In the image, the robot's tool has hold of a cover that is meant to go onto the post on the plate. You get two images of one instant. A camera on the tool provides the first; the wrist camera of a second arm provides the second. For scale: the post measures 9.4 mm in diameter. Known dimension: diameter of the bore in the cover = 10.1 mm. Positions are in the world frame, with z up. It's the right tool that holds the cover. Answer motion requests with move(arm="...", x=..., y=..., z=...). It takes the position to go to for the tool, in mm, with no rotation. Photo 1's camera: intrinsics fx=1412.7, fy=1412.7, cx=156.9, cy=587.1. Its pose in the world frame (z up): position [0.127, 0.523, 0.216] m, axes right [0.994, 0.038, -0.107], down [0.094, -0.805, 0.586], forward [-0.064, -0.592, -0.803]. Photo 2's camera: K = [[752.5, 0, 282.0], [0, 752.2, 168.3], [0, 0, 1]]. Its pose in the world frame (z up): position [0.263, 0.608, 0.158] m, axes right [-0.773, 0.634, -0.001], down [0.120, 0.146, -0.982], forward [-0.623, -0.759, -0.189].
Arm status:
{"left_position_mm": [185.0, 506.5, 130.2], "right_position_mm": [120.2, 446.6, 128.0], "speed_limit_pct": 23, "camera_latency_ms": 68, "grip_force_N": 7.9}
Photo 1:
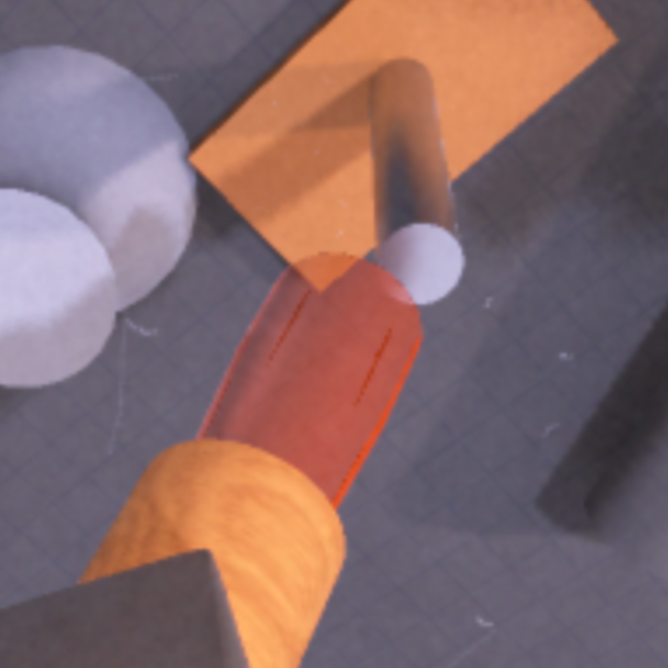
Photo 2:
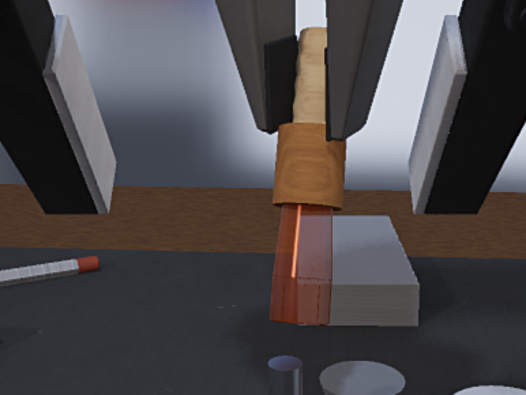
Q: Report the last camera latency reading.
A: 68 ms
